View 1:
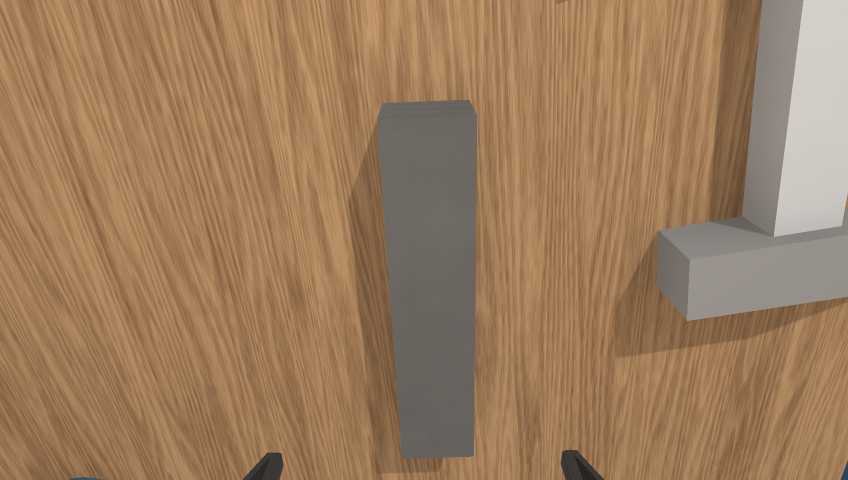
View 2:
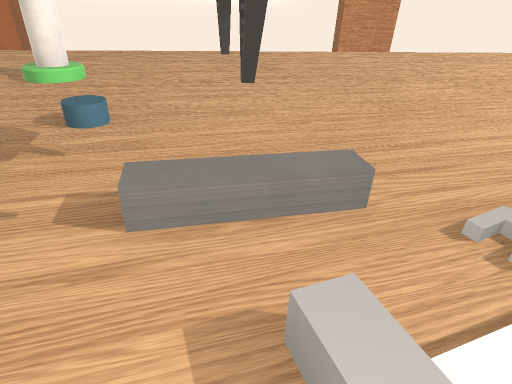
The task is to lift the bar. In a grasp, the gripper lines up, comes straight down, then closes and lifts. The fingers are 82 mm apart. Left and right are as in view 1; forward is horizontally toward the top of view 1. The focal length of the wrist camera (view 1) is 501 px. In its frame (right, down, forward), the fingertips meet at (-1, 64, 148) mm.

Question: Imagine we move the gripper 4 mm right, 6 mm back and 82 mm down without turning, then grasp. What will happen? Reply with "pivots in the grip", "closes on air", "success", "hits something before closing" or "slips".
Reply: success

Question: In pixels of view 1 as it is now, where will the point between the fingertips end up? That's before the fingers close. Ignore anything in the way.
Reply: (431, 319)

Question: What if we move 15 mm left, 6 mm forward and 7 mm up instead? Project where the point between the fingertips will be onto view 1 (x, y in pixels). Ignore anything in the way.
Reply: (369, 464)

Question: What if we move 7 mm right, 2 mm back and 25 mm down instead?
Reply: (442, 401)
